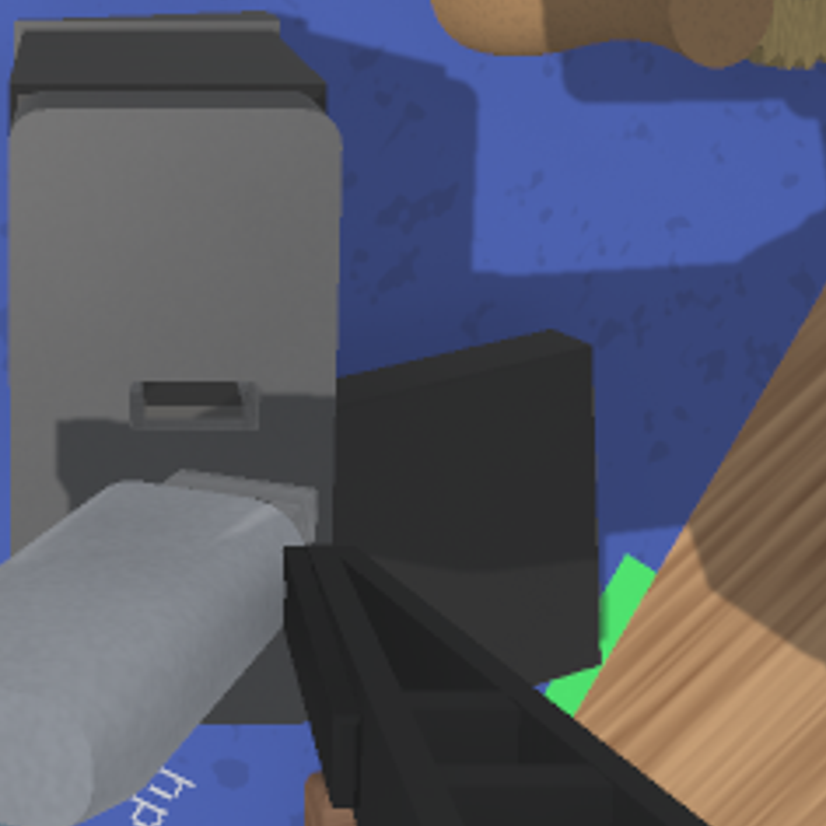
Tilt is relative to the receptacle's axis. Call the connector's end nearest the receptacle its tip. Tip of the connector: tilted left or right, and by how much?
Right by 23°

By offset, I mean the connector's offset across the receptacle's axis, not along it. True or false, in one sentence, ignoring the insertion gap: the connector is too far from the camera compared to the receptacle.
True, it is too far from the camera.

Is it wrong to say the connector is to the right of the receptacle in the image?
No

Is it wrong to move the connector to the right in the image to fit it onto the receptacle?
Yes

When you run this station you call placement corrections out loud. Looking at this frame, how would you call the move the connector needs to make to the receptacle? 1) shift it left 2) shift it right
1

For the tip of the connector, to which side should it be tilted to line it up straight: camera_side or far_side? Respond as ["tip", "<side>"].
["tip", "camera_side"]
